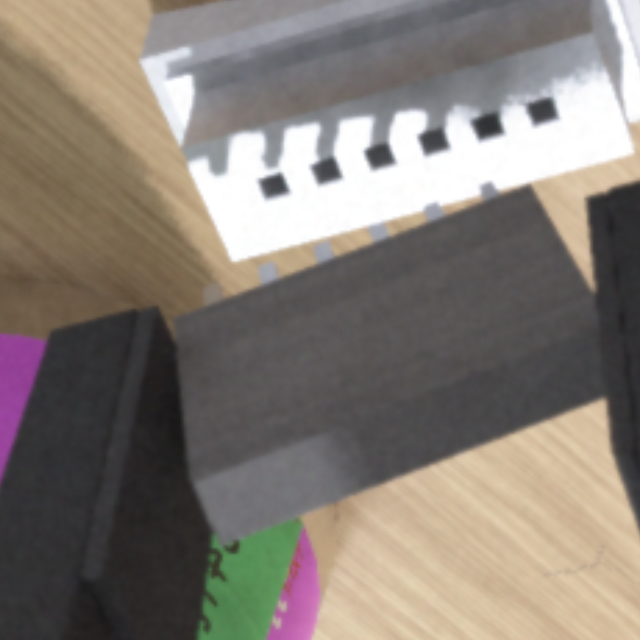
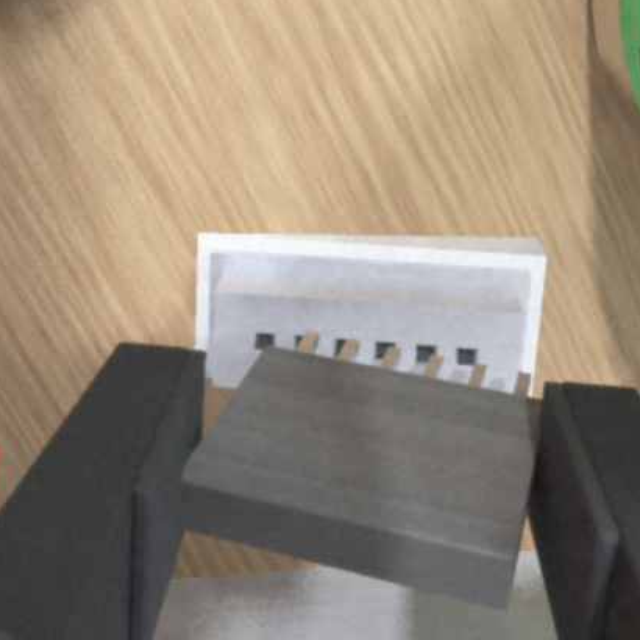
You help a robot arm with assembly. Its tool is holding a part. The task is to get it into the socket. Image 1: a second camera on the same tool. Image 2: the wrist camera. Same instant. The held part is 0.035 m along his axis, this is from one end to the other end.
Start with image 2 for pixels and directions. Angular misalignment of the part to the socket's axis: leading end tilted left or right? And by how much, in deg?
Right, 14 deg

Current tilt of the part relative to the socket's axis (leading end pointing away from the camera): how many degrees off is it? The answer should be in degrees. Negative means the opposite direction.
-7

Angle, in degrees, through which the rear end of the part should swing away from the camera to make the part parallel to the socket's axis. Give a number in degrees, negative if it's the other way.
-7

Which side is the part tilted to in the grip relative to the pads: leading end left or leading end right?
Right

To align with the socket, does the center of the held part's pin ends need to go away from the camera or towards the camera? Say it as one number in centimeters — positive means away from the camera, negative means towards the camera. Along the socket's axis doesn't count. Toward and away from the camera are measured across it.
0.2

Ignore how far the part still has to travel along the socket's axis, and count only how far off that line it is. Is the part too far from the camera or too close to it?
Too close to the camera, by 2 mm.

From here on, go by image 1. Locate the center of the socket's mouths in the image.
[407, 150]

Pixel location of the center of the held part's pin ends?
[350, 240]

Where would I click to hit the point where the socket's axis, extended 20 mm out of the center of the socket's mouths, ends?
[402, 283]

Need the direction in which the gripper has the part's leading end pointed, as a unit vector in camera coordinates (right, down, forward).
[-0.18, -0.32, 0.93]

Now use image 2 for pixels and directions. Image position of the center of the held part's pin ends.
[415, 357]

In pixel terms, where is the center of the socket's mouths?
[364, 350]

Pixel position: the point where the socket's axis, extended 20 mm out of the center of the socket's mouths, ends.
[362, 420]

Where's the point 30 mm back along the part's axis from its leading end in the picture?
[350, 510]

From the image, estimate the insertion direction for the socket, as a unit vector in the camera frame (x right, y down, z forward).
[0.09, -0.24, 0.97]

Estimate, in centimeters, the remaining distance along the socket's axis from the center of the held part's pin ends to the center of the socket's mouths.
0.8 cm

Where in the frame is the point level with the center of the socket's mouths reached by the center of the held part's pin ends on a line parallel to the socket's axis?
[413, 333]

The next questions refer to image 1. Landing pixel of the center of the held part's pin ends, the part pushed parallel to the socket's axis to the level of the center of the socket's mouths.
[354, 191]
